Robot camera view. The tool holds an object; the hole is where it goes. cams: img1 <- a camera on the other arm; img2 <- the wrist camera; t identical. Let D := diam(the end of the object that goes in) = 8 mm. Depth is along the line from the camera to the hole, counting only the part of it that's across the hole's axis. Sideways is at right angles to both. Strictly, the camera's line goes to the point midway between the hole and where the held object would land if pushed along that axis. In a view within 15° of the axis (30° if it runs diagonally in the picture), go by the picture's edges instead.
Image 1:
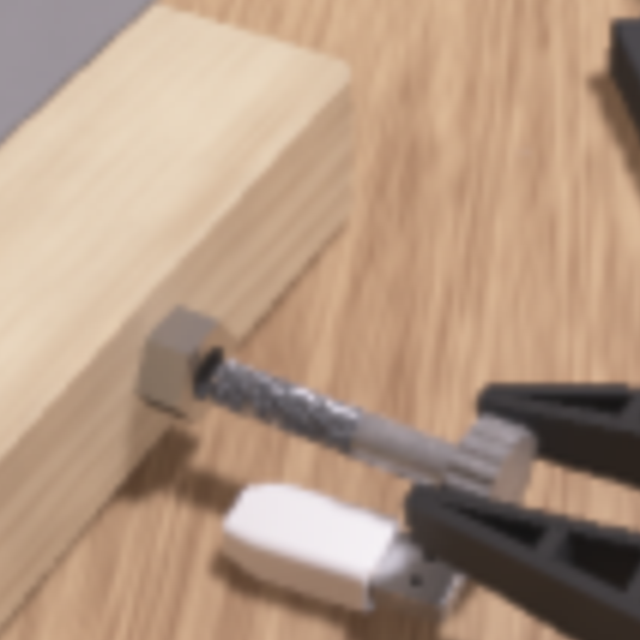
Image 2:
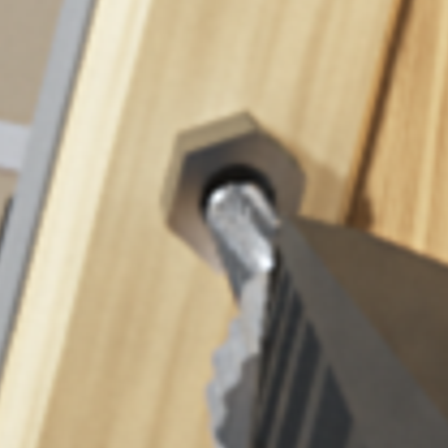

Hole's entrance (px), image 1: (208, 373)
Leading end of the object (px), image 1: (221, 381)
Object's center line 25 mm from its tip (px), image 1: (361, 435)
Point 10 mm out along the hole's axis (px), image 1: (262, 394)
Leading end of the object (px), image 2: (239, 216)
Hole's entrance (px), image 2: (237, 202)
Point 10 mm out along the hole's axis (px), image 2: (250, 232)
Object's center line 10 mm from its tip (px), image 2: (253, 248)
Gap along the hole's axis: 2.9 mm
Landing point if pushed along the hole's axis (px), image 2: (236, 207)
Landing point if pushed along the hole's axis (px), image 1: (206, 375)
